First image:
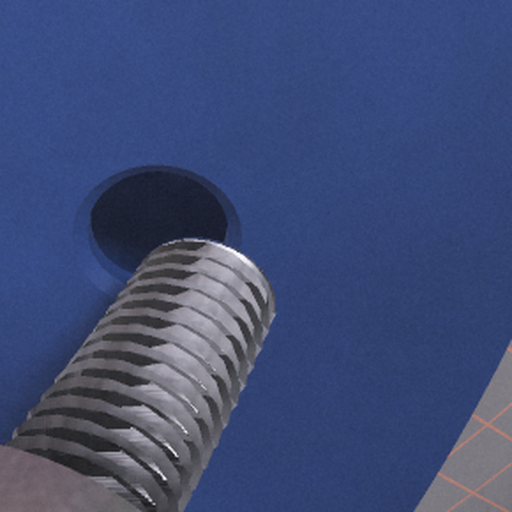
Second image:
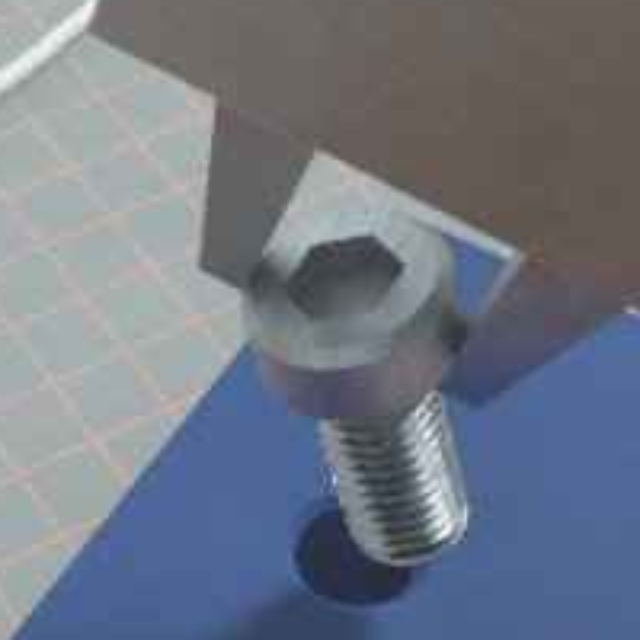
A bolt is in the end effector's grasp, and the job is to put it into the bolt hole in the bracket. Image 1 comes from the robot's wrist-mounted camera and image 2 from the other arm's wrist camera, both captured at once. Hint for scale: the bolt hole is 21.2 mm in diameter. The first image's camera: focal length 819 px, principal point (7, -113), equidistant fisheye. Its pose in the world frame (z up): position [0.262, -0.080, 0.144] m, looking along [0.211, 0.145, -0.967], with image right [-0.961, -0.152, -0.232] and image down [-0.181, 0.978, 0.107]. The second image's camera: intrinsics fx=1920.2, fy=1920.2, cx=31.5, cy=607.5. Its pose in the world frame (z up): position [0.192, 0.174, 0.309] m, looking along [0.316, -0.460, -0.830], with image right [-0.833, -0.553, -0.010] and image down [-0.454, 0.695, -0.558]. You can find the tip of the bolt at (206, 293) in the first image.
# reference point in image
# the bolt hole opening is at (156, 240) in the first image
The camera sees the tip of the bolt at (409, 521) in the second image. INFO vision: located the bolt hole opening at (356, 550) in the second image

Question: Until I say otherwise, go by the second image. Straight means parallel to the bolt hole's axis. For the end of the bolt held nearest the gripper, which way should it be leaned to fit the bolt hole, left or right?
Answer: right

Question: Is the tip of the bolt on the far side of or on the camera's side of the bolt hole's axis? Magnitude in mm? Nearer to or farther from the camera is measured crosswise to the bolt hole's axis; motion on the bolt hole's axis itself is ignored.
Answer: camera's side, 1.4 mm

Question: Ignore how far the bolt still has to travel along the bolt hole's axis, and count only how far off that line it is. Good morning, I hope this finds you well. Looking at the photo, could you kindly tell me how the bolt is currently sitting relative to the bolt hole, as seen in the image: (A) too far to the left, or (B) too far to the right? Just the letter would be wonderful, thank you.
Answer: B

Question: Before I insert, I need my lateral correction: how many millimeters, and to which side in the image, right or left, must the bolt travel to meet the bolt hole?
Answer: 7.5 mm, left
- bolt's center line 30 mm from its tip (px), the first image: (113, 449)
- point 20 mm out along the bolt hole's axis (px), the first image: (145, 318)
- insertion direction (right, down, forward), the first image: [0.23, -0.11, 0.97]
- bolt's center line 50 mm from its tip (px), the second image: (354, 318)
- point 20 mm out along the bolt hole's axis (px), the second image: (372, 479)
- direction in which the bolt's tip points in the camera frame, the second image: [0.31, 0.56, 0.77]
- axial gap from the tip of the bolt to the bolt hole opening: 13.0 mm
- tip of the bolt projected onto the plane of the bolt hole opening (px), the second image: (397, 566)
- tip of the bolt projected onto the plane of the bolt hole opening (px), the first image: (207, 245)
